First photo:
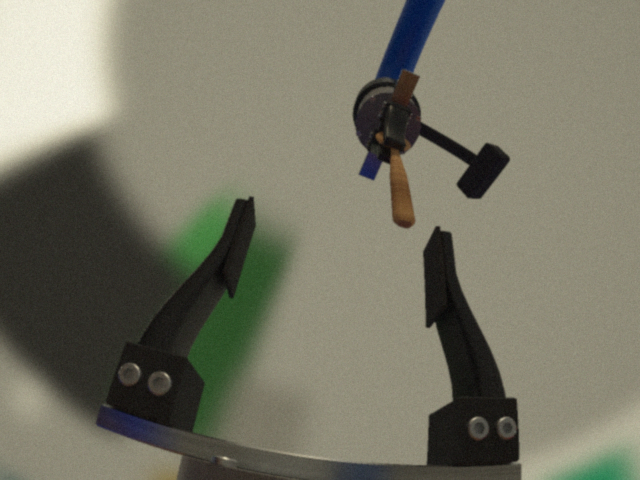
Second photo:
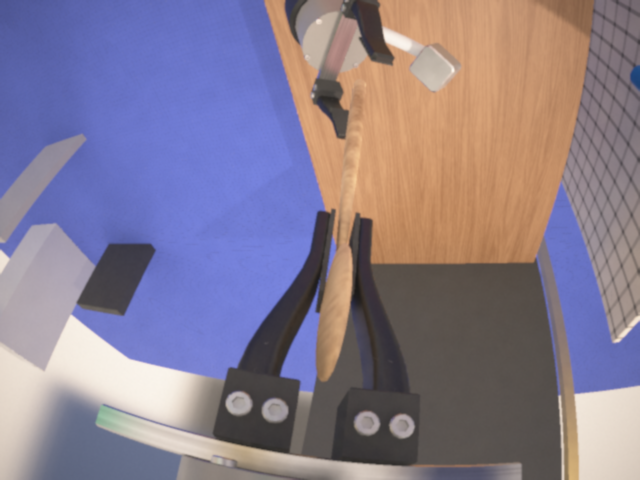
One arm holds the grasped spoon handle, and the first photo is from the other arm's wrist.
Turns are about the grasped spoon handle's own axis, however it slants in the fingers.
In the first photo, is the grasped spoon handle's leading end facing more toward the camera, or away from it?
toward

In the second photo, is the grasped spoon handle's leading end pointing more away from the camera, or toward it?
away
